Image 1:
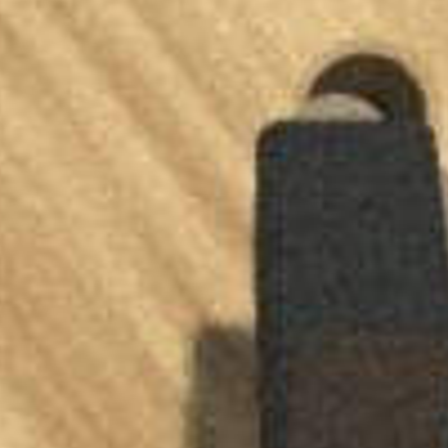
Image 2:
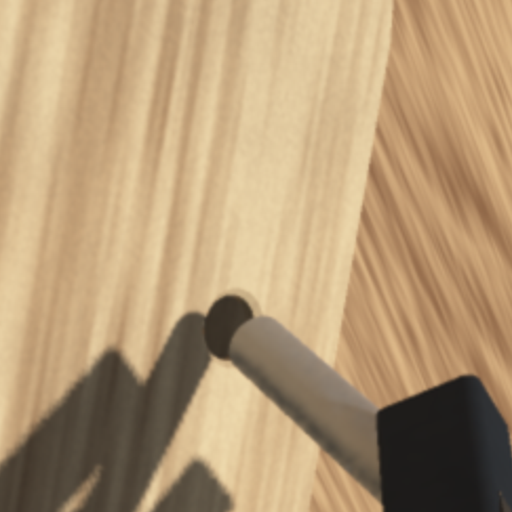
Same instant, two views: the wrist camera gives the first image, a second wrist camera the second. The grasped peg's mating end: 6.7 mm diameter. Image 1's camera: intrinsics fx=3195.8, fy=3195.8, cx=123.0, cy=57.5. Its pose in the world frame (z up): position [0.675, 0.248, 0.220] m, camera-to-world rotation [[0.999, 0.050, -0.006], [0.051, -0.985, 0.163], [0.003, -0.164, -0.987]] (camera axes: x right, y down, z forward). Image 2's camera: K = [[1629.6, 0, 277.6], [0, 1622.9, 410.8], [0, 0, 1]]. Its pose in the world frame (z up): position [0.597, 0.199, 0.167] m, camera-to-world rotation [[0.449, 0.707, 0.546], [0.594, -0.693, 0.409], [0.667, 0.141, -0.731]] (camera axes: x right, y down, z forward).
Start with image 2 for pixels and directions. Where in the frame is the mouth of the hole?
(233, 328)
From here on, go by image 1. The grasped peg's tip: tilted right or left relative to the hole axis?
Left
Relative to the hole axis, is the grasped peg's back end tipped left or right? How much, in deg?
Right, 9 deg
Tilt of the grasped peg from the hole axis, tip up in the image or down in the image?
Up
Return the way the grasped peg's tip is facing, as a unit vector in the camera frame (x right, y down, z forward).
[-0.16, -0.18, 0.97]
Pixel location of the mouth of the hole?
(367, 111)
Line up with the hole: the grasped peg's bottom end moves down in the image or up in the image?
Up
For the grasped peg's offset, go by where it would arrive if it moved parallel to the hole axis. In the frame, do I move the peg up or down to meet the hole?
up
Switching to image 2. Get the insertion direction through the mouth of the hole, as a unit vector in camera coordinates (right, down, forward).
[-0.67, -0.14, 0.73]
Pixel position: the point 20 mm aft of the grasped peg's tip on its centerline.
(353, 431)
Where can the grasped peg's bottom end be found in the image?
(253, 341)
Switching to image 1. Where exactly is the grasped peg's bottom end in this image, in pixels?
(331, 148)
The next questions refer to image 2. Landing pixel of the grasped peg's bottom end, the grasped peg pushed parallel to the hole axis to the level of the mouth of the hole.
(203, 332)
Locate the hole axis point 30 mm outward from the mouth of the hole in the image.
(429, 359)
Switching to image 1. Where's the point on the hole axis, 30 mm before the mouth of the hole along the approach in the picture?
(412, 25)
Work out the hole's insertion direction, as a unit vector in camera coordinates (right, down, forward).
[0.00, 0.16, 0.99]
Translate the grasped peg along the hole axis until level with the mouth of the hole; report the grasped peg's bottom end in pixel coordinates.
(321, 167)
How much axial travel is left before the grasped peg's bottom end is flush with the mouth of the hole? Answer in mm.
8 mm
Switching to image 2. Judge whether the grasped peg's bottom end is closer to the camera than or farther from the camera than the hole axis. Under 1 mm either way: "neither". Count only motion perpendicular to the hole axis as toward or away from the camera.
Closer
